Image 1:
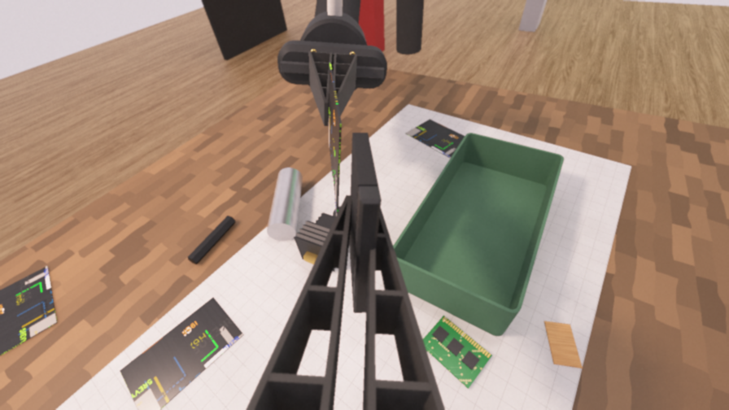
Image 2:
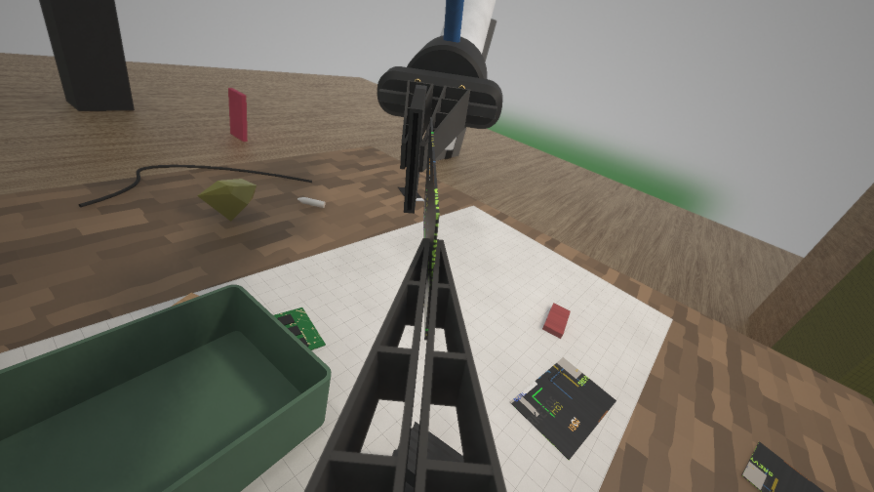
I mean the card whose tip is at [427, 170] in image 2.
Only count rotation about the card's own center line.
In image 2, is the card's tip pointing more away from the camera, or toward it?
Away
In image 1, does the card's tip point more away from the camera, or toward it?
Toward
